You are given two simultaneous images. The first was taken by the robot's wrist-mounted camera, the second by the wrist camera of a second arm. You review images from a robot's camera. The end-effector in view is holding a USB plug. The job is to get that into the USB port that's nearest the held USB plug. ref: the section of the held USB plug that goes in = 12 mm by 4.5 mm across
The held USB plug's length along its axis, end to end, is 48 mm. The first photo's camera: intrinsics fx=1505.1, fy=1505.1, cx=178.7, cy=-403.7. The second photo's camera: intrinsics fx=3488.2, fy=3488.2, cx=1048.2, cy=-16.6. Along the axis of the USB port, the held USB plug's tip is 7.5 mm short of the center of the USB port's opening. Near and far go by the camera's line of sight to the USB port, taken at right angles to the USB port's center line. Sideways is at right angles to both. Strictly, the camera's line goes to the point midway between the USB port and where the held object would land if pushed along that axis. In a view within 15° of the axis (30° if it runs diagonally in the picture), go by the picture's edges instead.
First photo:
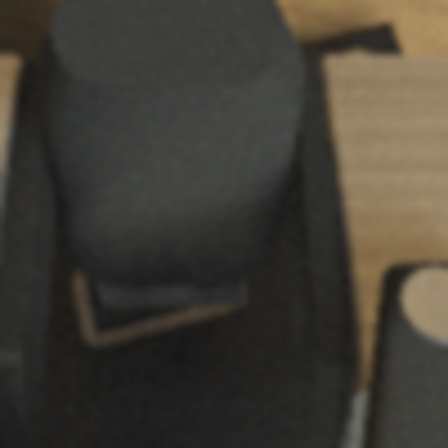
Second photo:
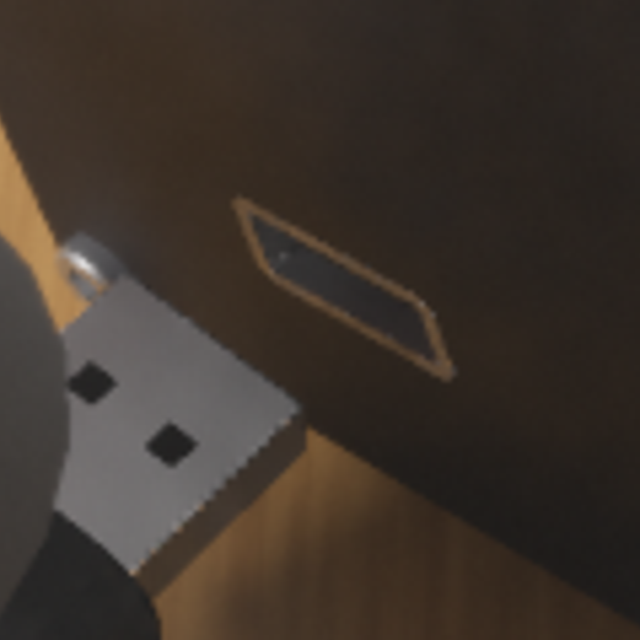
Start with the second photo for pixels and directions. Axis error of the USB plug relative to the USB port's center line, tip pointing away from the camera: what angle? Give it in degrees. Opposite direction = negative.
0

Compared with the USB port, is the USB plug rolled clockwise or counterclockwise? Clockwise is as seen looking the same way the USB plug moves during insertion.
clockwise

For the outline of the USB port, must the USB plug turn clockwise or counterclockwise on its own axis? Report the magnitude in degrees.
counterclockwise, 15°

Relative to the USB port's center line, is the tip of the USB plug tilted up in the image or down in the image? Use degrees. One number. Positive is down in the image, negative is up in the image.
0
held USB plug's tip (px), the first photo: (171, 278)
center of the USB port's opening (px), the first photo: (157, 287)
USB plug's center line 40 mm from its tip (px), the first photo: (169, 85)
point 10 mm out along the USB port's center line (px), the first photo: (156, 251)
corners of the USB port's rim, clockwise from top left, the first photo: (83, 278), (217, 242), (232, 297), (95, 335)
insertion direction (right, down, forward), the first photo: [0.00, 0.65, 0.76]
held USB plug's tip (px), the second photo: (218, 358)
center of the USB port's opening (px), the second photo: (343, 287)
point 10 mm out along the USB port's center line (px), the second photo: (203, 421)
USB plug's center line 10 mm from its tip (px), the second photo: (71, 497)
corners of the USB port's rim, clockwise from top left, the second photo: (246, 208), (419, 306), (441, 367), (270, 269)
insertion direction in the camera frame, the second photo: [0.58, -0.62, 0.53]
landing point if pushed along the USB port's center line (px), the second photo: (322, 259)
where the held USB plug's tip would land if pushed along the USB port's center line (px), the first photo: (172, 304)

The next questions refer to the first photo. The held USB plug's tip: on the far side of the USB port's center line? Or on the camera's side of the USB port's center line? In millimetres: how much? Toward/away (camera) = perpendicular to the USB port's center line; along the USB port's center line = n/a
camera's side, 1.4 mm

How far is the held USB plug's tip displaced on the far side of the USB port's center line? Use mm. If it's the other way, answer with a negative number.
-1.4
